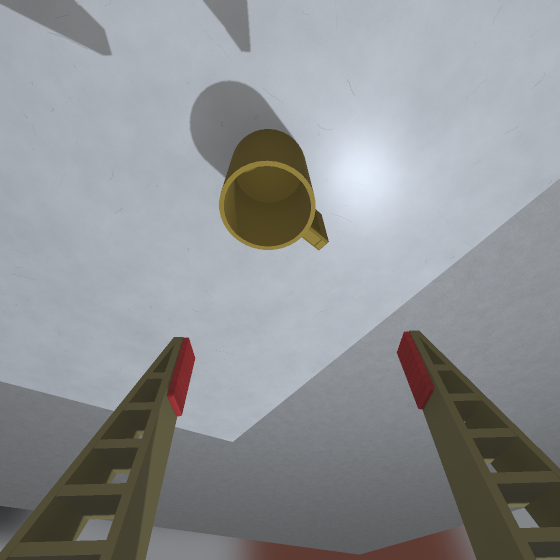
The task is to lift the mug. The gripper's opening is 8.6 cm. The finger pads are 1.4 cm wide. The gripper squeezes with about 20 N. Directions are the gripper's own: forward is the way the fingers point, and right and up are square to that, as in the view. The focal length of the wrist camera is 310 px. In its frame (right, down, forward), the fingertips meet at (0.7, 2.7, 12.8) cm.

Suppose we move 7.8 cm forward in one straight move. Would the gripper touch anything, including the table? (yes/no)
no

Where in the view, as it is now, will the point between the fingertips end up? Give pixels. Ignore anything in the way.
(288, 243)

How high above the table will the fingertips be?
13.7 cm
